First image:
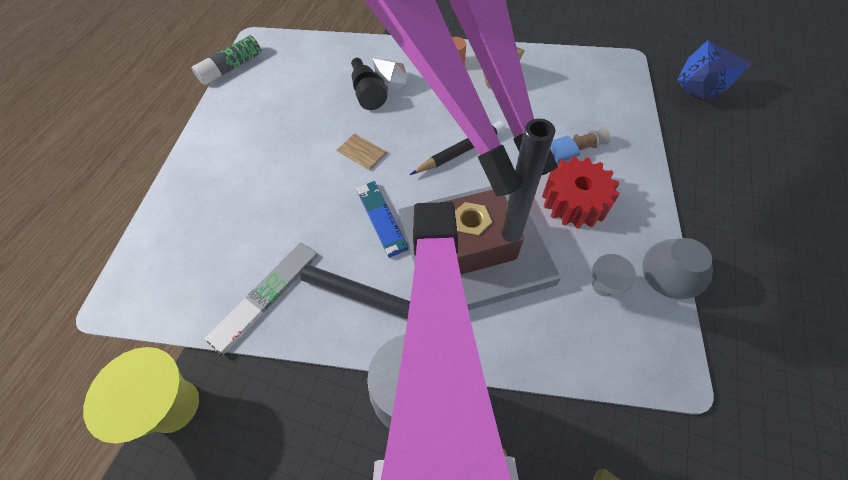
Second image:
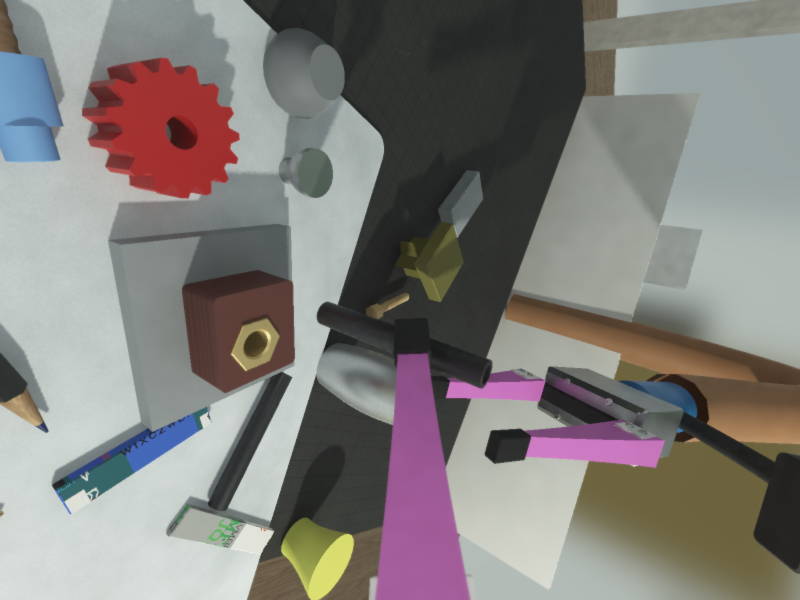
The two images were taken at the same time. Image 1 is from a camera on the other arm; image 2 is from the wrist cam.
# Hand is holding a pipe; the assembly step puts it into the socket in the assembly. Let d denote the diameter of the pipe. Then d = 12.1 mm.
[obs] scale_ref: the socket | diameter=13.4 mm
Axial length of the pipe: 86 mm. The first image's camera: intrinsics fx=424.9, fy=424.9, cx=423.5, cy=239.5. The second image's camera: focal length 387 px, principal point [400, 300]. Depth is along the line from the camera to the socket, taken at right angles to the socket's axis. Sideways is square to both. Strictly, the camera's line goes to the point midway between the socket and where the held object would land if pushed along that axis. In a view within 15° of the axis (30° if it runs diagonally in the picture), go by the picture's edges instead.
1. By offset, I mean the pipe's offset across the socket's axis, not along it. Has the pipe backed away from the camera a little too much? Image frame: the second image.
Yes

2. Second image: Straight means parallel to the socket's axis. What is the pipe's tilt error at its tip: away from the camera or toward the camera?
The tip is off by 3° toward the camera.

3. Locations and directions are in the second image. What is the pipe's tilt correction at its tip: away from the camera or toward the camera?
The tip needs 3° away from the camera.

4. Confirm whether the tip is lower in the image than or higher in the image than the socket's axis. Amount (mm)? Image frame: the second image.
26.8 mm higher

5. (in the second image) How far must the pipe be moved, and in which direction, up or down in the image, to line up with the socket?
26.8 mm down
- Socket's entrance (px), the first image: [471, 217]
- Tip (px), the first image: [511, 233]
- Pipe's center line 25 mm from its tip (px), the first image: [517, 210]
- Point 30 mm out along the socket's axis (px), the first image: [475, 189]
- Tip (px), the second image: [325, 313]
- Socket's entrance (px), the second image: [257, 344]
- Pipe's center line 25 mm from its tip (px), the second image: [364, 328]
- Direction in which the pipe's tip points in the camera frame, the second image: [-0.83, -0.26, 0.49]
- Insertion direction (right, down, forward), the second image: [-0.82, -0.24, 0.53]
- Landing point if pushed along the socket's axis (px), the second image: [301, 304]
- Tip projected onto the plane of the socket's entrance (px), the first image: [507, 248]

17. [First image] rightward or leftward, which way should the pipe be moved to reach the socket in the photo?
leftward

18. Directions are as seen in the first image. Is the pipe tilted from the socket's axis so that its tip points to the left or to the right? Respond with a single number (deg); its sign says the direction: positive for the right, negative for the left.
+1
